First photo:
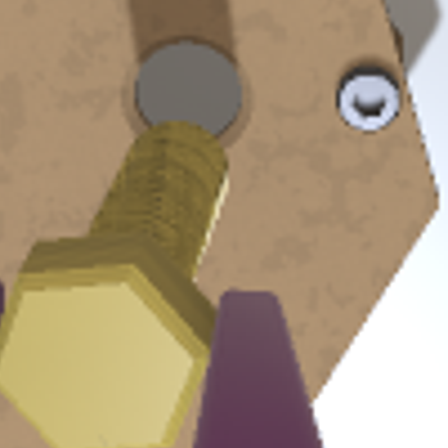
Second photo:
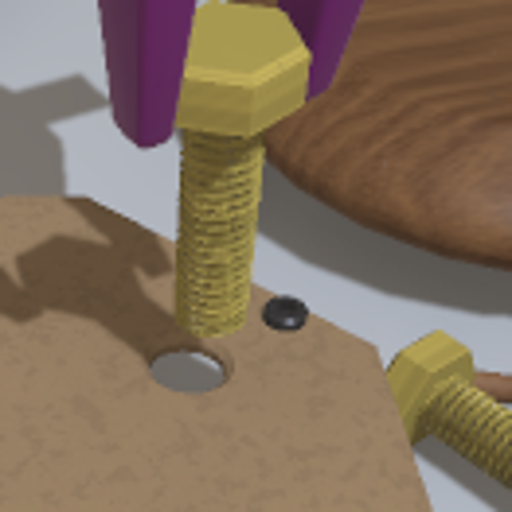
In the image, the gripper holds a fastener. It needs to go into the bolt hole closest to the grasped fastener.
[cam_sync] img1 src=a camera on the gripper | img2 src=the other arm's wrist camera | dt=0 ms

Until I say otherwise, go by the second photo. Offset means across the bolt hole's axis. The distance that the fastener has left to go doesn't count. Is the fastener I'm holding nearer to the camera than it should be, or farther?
It's nearer than it should be.
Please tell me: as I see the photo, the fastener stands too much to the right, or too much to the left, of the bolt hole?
Too much to the right
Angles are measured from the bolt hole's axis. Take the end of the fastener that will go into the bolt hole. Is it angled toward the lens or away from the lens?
Away from the lens
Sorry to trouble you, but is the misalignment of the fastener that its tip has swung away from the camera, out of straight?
Yes
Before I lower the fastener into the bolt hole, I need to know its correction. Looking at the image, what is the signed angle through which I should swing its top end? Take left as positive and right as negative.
-3°
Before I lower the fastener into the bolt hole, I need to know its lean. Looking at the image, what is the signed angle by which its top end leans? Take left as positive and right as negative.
3°
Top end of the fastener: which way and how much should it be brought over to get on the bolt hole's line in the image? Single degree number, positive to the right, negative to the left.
3°
